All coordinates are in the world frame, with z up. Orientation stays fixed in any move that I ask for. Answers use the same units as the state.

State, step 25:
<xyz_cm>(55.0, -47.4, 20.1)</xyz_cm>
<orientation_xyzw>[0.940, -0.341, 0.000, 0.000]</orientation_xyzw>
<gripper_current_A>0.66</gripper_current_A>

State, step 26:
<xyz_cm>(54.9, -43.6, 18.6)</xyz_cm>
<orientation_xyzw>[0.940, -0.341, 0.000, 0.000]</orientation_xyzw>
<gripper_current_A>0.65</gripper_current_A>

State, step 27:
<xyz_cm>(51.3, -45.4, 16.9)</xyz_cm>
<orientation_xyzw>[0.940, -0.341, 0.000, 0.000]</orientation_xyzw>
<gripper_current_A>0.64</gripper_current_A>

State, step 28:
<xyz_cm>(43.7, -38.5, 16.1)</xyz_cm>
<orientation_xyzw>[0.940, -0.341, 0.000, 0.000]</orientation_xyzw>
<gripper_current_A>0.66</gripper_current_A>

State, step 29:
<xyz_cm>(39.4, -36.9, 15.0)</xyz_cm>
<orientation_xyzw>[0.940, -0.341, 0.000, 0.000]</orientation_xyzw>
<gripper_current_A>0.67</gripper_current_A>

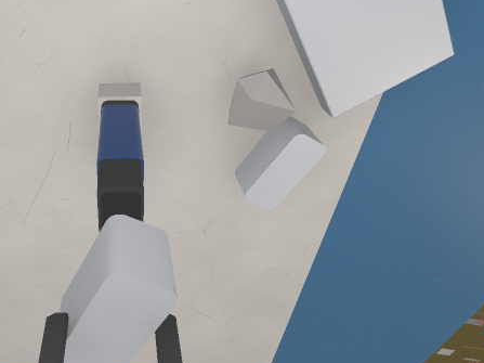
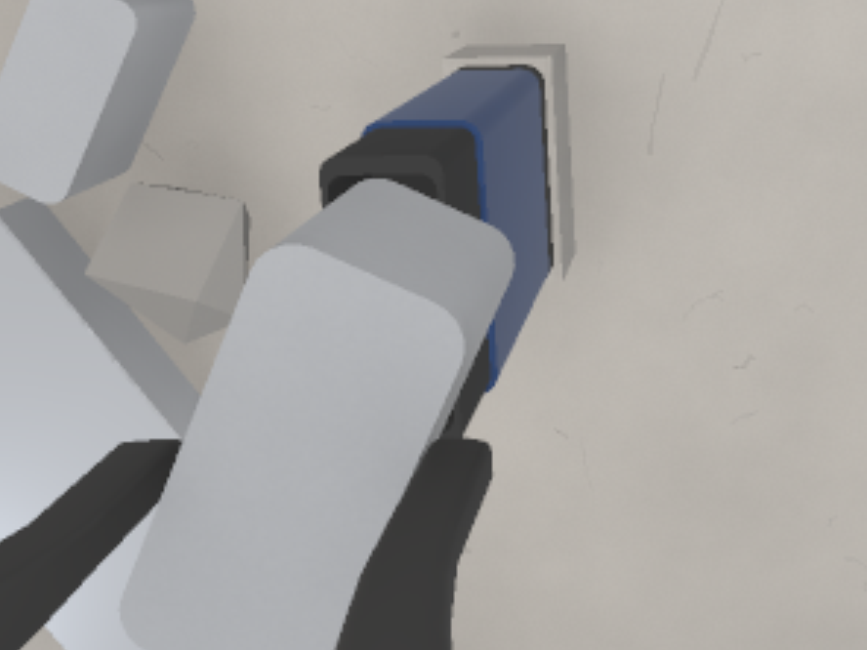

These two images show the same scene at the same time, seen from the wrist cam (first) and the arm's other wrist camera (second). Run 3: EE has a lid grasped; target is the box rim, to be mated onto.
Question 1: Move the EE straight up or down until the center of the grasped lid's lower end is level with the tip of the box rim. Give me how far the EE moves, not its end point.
(0.0, 0.0, -2.3)

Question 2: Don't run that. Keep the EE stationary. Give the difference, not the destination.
(0.0, 0.0, 0.0)

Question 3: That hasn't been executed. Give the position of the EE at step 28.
(43.7, -38.5, 16.1)
